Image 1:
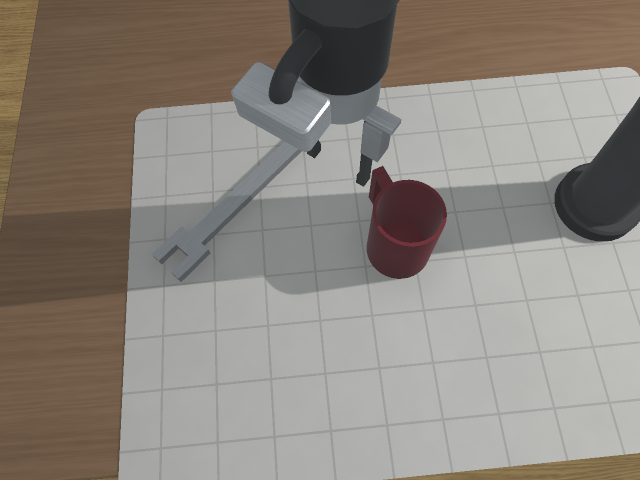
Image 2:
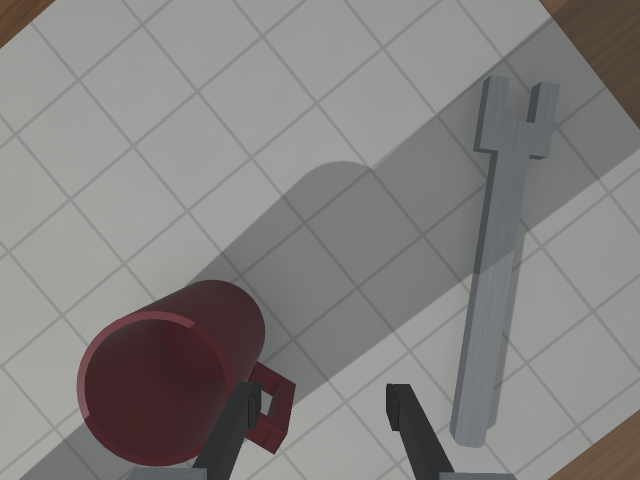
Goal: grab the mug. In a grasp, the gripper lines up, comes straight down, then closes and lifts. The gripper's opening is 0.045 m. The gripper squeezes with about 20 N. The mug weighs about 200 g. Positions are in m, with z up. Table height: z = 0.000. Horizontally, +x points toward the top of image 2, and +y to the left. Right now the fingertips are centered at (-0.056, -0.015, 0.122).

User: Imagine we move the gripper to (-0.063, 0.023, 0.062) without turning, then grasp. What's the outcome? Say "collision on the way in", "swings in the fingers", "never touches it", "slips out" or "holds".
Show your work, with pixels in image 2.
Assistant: Open fingertips: (204, 358) and (292, 359)
Their height above the table: 0.062 m
Way in: clear.
The fingers overlap it by 0.031 m from their tips.
Width at the pads: 0.004 m
Once gripped, the pads press on it head-on.
Weight: about 200 g
Center of mass: (203, 357), 0.028 m horizontally from the middle of where it's gripped
The pads can hold that.
Answer: holds

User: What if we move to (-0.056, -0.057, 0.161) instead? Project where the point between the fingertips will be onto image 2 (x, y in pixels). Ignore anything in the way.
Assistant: (479, 460)
